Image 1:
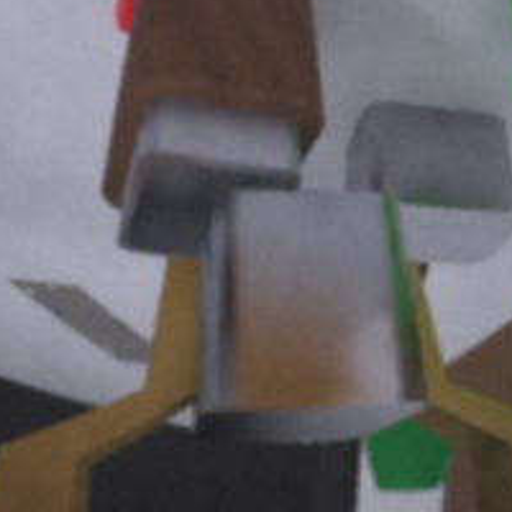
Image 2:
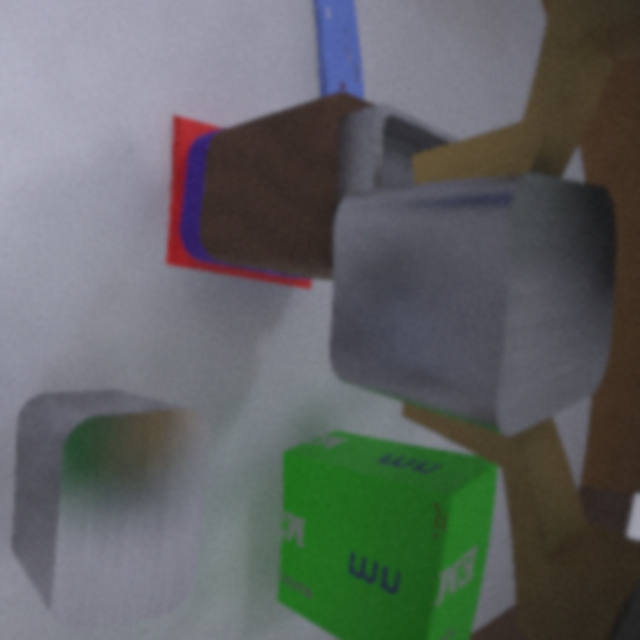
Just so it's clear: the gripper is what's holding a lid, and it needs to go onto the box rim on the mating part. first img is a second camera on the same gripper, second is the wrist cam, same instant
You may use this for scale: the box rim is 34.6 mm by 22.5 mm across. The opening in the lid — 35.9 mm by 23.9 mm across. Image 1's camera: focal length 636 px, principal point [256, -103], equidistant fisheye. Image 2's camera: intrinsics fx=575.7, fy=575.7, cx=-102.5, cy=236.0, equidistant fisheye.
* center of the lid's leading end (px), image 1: [289, 247]
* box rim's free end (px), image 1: [199, 217]
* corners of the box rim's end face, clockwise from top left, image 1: [141, 146], [308, 172], [243, 267], [114, 249]
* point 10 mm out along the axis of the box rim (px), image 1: [197, 276]
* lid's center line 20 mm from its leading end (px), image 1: [294, 362]
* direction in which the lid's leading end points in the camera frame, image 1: [-0.01, -0.57, 0.82]
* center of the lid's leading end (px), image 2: [413, 283]
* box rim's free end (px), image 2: [434, 192]
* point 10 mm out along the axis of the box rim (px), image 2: [478, 188]
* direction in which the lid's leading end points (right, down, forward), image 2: [0.00, 0.00, 1.00]
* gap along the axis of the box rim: 1 mm
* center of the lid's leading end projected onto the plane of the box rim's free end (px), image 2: [409, 283]
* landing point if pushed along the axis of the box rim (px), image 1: [288, 242]
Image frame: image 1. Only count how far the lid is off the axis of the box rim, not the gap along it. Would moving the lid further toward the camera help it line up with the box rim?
Yes
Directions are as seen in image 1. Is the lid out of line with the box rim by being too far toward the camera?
No
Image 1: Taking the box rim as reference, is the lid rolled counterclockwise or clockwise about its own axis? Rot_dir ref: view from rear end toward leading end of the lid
counterclockwise
